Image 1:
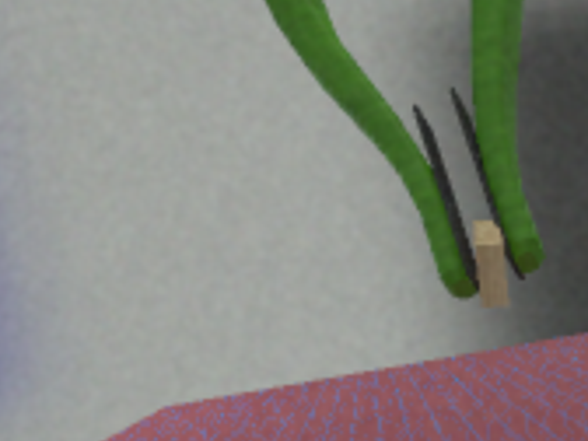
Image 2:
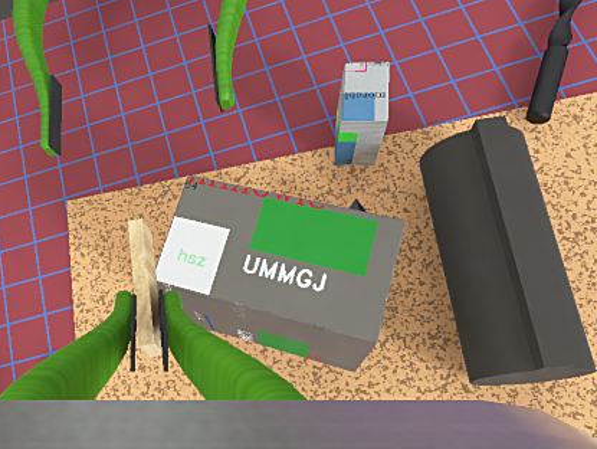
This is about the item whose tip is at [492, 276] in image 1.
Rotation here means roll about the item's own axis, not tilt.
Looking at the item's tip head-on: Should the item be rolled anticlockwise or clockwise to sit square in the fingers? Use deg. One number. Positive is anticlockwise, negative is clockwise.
18
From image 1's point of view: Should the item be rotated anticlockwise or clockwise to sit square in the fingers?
anticlockwise
